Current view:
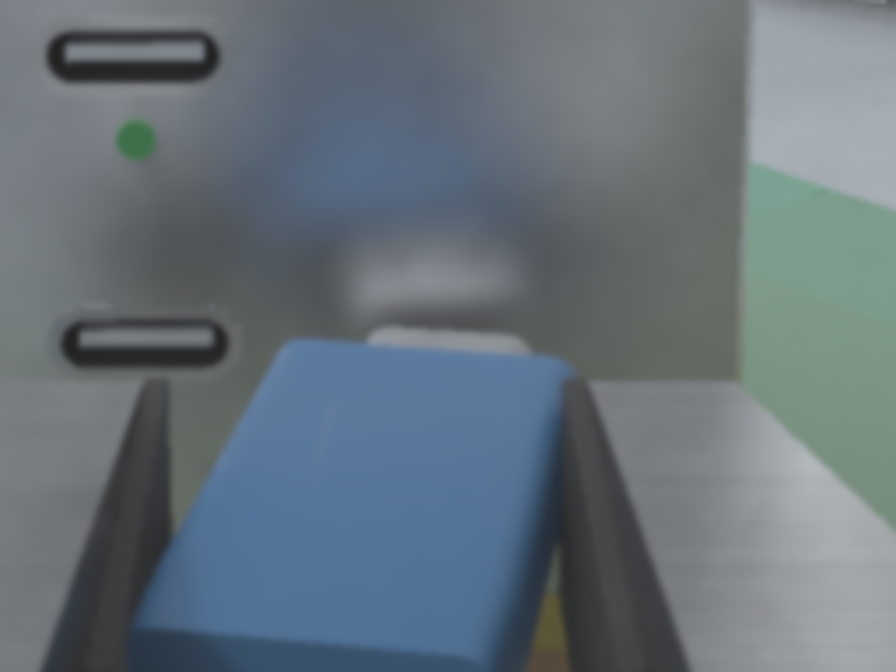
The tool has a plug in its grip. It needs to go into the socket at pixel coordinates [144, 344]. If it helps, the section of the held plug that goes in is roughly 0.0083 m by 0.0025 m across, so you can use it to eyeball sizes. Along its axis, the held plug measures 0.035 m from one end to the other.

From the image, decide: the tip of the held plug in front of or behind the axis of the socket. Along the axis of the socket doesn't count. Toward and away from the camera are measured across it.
in front
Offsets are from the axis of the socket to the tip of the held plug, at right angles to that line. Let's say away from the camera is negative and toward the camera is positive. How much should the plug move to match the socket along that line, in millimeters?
-2 mm
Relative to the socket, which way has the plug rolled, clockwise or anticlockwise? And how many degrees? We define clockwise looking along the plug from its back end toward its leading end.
1° clockwise
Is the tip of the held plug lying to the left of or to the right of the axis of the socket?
right
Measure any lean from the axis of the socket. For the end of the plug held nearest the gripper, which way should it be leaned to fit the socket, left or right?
right
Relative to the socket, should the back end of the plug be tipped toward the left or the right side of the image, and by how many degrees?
Toward the right side, 10 degrees
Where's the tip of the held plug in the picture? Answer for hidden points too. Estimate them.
(449, 353)
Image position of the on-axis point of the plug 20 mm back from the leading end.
(378, 533)
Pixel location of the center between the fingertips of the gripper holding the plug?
(365, 485)
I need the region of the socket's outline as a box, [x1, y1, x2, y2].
[60, 318, 228, 369]
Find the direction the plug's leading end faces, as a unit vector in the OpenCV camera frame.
[0.18, -0.29, 0.94]
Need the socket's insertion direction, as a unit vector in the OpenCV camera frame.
[0.00, -0.30, 0.96]
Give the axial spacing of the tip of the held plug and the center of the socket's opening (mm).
2
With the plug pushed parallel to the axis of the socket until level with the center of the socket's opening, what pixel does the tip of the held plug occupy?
(448, 336)
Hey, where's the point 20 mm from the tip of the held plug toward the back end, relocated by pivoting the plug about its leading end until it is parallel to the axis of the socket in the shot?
(465, 537)
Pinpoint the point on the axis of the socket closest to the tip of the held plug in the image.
(141, 360)
